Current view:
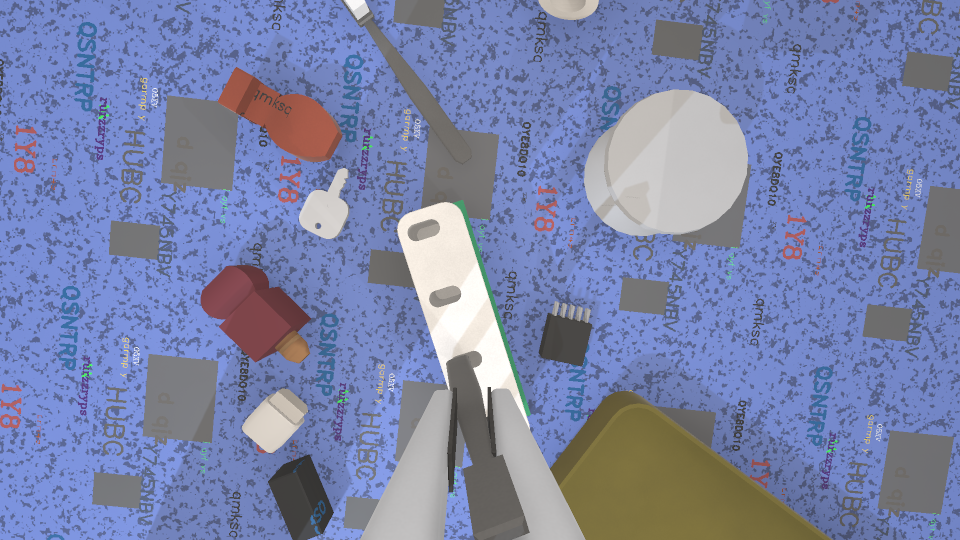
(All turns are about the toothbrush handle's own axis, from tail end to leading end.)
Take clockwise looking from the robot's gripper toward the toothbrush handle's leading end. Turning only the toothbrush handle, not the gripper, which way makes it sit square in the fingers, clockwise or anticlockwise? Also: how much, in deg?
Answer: Clockwise, 15°

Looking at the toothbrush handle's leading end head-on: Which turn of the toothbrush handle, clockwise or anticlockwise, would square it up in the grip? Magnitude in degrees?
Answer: Anticlockwise, 15°
